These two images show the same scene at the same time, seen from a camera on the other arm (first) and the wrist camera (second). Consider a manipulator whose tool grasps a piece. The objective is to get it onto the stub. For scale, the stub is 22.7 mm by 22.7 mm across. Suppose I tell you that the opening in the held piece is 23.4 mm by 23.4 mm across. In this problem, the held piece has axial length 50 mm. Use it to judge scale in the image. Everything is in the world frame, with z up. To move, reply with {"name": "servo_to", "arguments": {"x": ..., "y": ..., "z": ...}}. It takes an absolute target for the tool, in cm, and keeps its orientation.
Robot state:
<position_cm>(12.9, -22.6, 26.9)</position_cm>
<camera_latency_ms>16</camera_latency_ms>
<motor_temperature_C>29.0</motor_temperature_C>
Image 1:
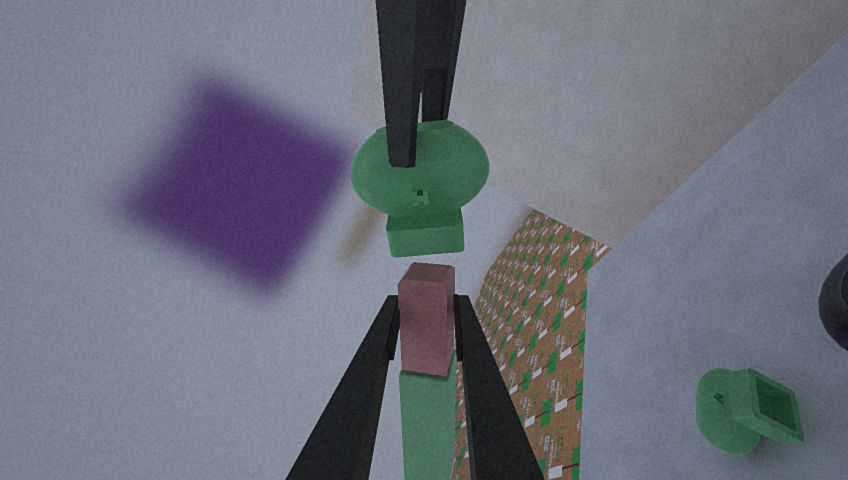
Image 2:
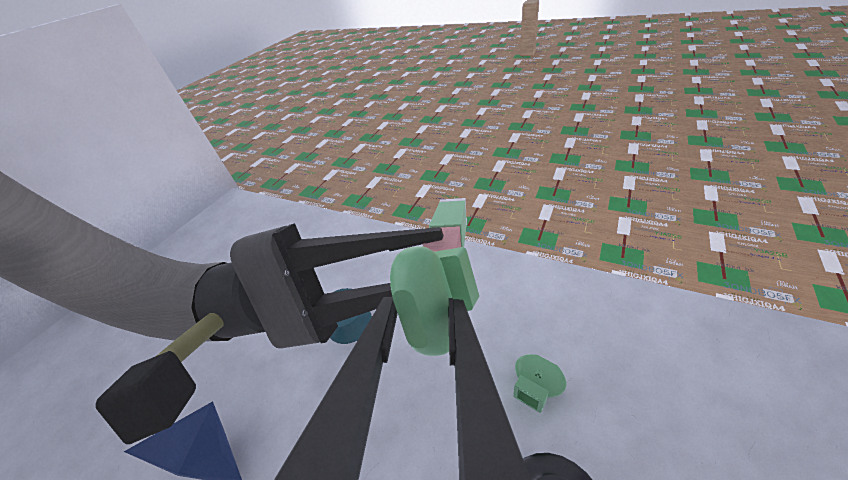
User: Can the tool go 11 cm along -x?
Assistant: {"name": "servo_to", "arguments": {"x": 1.9, "y": -22.6, "z": 26.9}}
